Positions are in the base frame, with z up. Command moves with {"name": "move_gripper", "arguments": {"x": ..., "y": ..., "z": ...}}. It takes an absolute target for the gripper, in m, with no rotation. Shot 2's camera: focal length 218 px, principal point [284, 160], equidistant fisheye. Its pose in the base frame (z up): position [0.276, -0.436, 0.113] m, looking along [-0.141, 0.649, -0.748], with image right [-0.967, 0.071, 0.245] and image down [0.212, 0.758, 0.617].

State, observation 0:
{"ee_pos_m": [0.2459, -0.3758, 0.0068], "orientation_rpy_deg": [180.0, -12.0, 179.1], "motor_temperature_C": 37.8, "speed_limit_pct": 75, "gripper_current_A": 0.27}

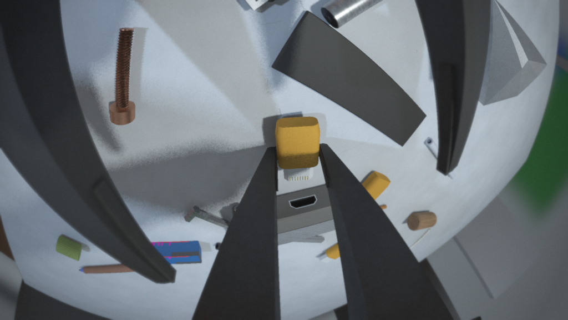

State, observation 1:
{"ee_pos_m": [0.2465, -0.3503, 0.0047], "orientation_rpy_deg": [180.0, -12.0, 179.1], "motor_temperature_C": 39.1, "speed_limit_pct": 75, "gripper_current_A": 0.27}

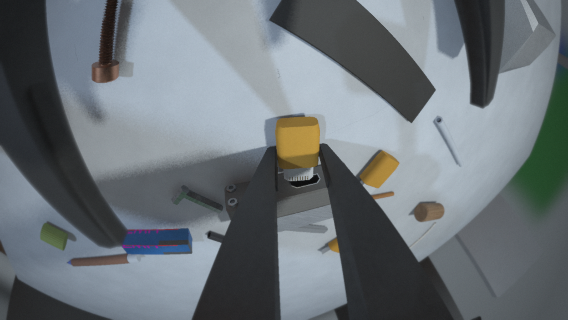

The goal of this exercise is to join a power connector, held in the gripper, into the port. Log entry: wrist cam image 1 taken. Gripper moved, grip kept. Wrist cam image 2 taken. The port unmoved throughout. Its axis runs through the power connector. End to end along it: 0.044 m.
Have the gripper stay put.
{"name": "move_gripper", "arguments": {"x": 0.2465, "y": -0.3503, "z": 0.0047}}
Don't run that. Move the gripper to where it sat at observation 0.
{"name": "move_gripper", "arguments": {"x": 0.2459, "y": -0.3758, "z": 0.0068}}
